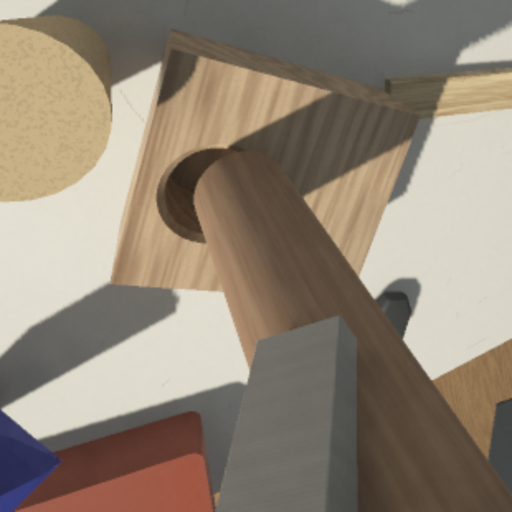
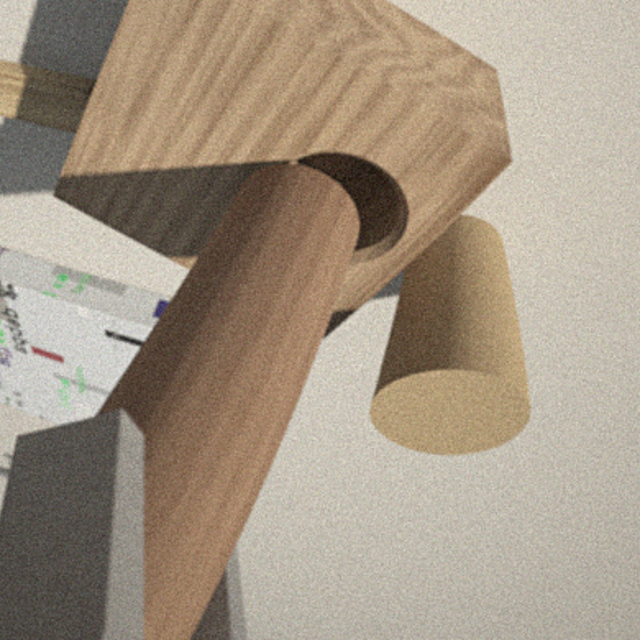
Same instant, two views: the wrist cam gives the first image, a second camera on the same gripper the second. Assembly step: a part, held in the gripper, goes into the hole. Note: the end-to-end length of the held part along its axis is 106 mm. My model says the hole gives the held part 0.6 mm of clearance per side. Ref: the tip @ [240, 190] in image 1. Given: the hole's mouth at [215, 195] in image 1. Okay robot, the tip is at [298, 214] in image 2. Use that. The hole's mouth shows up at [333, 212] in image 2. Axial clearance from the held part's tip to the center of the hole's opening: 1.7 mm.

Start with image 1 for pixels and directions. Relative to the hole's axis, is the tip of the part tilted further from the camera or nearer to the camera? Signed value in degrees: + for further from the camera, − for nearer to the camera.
-5

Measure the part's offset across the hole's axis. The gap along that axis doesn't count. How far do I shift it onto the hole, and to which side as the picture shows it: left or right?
6.8 mm to the left

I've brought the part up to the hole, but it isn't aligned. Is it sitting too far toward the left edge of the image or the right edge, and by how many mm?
The right edge, 6.8 mm

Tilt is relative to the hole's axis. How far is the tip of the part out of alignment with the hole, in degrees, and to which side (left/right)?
6 degrees, left

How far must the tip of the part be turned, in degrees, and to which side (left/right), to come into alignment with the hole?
6 degrees, right

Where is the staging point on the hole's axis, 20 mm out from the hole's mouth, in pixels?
[222, 233]

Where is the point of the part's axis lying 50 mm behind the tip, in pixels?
[305, 318]

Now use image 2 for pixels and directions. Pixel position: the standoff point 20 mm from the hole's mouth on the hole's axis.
[317, 286]

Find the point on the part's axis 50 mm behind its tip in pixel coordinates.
[202, 407]

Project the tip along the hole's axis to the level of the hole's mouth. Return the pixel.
[299, 208]

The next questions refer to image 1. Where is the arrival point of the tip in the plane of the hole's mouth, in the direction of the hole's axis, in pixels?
[239, 187]

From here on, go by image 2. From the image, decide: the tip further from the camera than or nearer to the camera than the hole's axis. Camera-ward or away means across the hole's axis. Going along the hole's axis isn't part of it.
Further

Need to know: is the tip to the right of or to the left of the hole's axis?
Left
